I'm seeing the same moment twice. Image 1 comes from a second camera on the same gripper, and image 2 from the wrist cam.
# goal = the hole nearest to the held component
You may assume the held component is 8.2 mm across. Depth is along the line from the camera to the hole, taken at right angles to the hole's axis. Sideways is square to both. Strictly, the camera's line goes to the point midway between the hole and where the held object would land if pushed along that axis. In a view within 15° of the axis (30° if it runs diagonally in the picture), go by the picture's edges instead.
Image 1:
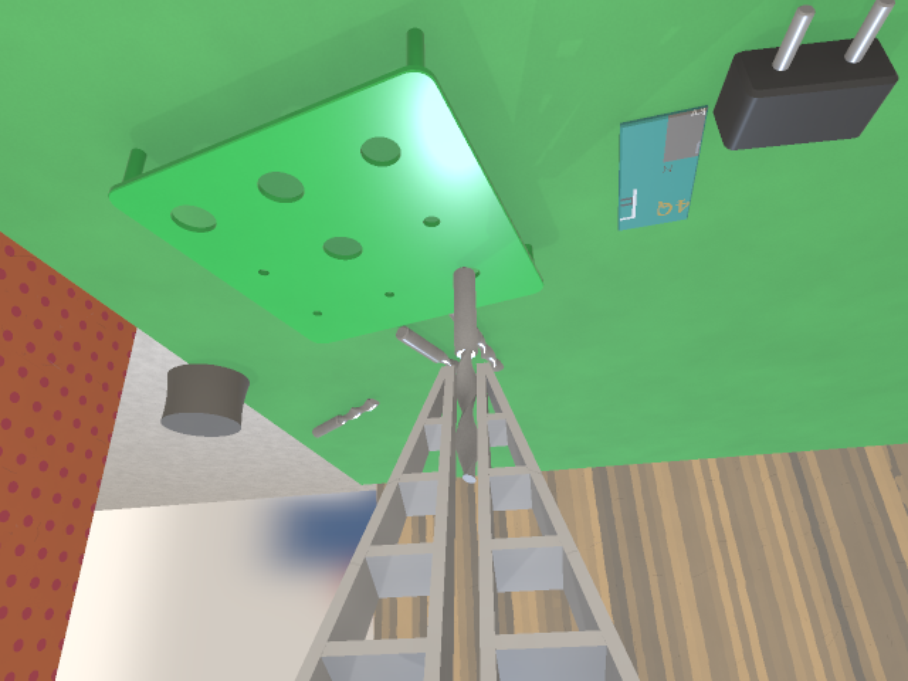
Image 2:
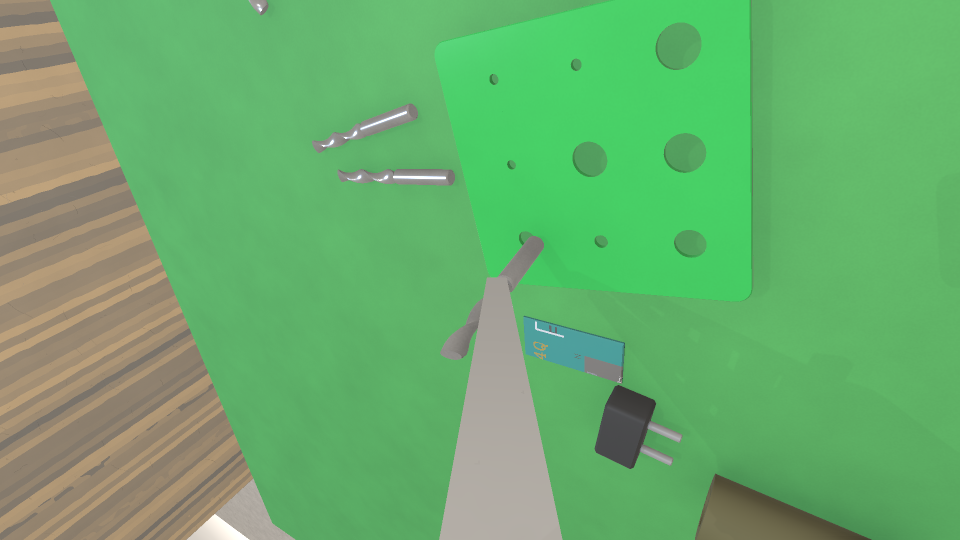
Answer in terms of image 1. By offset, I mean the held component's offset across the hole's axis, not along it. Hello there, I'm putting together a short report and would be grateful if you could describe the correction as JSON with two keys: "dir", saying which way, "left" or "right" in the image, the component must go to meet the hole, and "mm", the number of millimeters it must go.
{"dir": "right", "mm": 2.0}

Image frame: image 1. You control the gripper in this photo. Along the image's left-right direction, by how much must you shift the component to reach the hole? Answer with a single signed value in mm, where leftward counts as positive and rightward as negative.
-2.0 mm

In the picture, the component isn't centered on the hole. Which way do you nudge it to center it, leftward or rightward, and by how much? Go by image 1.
Rightward, 2.0 mm

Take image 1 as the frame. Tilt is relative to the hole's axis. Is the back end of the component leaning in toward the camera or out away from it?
toward

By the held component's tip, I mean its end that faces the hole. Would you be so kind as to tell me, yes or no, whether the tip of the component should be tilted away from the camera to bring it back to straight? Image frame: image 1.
No

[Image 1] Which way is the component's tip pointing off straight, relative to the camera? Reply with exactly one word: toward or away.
away

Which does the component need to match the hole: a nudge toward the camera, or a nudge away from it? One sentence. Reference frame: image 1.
It needs a nudge away from the camera.

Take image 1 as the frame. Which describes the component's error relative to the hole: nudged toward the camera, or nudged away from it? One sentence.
It's nudged toward the camera.

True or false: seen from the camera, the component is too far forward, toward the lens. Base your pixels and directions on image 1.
True
